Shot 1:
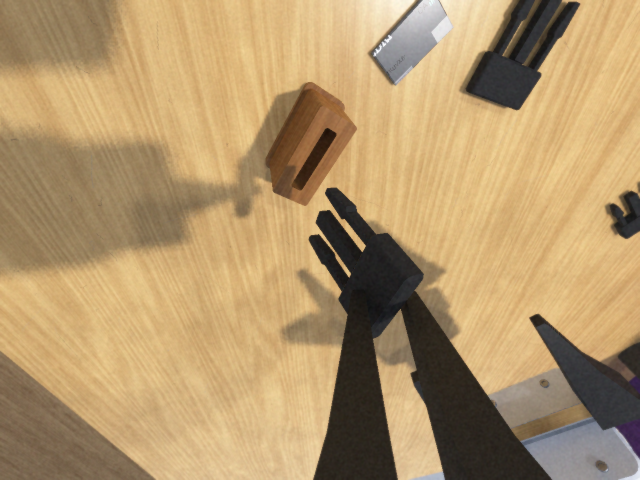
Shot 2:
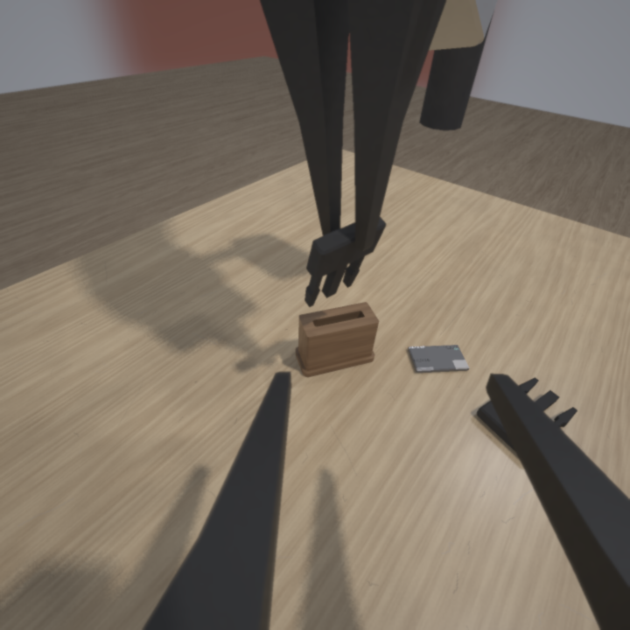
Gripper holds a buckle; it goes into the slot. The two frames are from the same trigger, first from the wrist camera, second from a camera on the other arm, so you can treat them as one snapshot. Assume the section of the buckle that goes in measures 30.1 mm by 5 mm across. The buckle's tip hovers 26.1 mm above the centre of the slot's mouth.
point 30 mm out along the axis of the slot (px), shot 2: [343, 277]
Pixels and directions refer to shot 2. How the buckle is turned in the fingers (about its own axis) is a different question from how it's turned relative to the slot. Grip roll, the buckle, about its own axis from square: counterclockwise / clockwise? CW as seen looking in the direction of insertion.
clockwise
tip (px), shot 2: [328, 292]
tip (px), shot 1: [321, 215]
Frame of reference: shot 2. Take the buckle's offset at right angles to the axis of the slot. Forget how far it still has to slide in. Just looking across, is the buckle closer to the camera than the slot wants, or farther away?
closer
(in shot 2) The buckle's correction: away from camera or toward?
Away from the camera.
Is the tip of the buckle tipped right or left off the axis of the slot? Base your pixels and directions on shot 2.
left
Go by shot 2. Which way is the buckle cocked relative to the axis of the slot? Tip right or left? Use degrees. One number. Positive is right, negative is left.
-9
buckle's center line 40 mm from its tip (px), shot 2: [346, 243]
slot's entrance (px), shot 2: [338, 318]
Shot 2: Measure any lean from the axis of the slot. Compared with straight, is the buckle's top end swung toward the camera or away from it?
The top end is swung toward the camera.
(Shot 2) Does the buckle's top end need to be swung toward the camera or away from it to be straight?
The top end needs to be swung away from the camera.
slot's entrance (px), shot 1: [313, 161]
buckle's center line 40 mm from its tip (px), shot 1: [378, 292]
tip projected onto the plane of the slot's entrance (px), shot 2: [325, 328]
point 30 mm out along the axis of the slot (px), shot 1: [326, 195]
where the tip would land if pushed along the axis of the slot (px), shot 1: [311, 184]
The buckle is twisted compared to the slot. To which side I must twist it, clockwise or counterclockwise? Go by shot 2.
Clockwise
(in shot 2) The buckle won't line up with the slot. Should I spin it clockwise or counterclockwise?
Spin it 18° clockwise.
